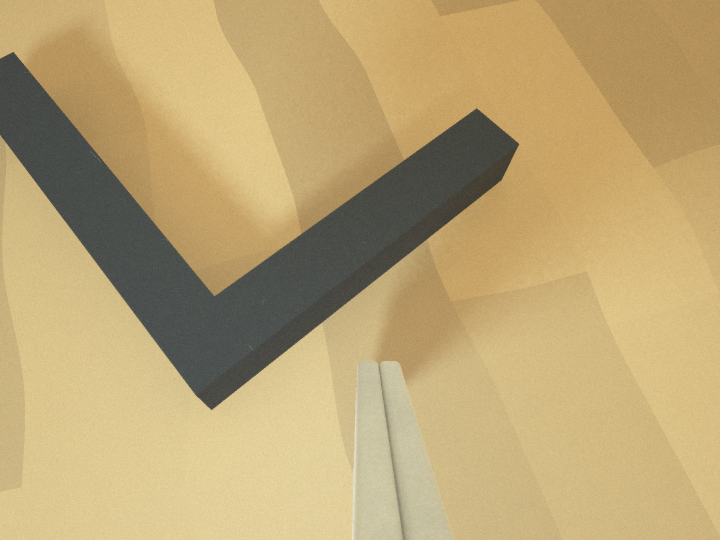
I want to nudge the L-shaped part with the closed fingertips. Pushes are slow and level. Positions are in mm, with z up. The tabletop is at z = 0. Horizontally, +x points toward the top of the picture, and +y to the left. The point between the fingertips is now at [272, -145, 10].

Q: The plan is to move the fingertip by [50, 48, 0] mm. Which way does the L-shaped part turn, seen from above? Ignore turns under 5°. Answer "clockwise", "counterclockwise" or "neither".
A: neither

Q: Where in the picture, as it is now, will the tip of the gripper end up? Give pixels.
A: [207, 208]

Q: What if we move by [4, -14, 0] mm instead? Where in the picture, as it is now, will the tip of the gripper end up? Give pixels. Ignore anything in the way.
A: [430, 369]

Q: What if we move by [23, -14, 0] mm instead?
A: [427, 300]
